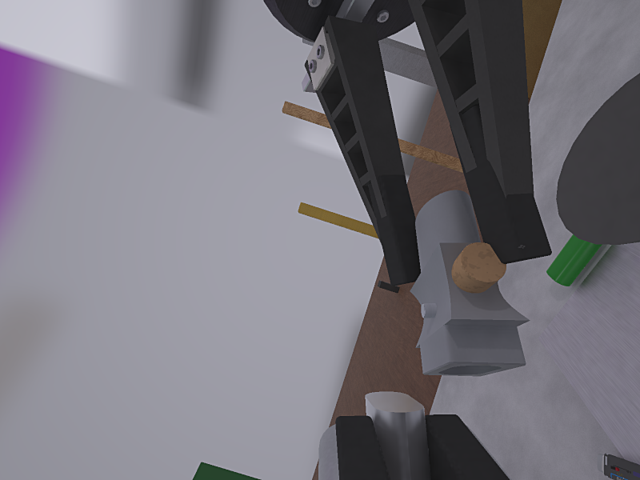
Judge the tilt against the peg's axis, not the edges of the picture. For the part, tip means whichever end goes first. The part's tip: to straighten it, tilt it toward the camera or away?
Away, by 13°.
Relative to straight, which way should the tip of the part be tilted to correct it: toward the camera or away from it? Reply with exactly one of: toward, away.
away
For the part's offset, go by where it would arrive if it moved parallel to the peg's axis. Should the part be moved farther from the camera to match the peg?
No
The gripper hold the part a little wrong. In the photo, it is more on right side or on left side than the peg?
Right side
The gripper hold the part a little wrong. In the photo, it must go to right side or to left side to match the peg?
Left side
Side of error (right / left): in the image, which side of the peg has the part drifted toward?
Right
